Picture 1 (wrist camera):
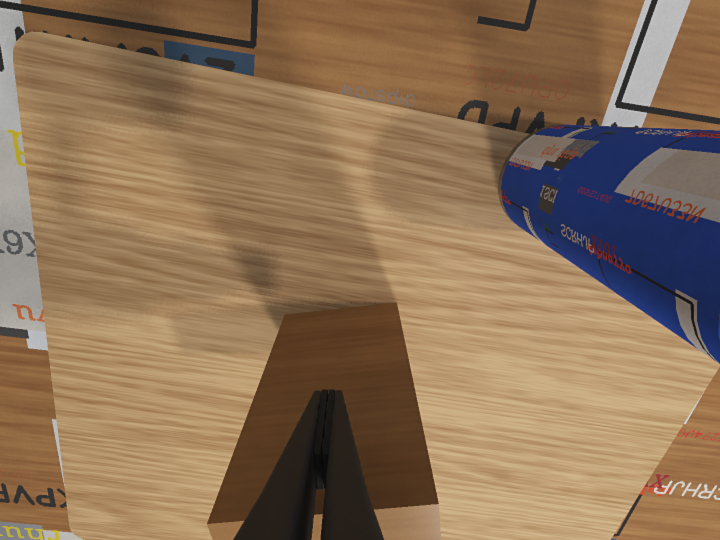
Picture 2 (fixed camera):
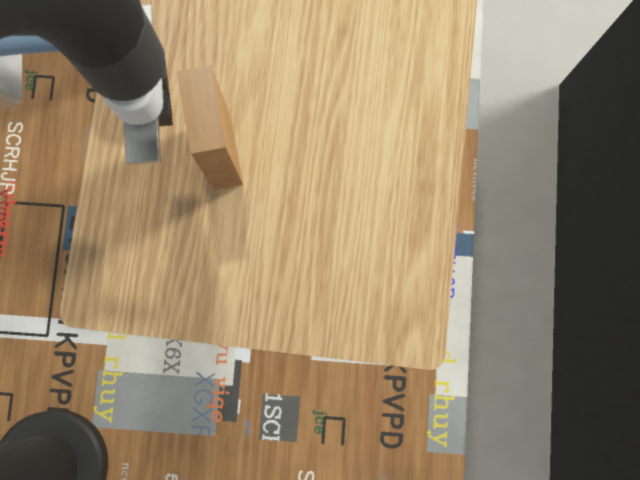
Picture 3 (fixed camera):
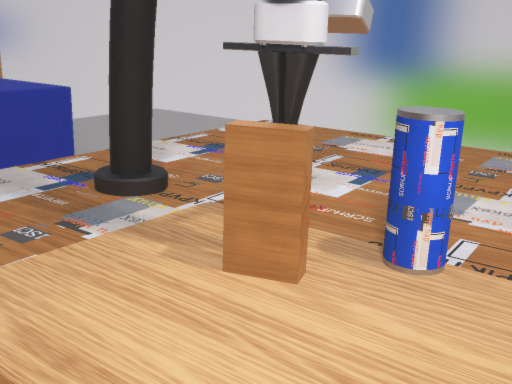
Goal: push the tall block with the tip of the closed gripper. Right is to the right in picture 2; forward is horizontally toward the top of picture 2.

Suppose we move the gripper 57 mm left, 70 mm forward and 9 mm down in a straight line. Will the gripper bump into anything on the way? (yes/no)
yes
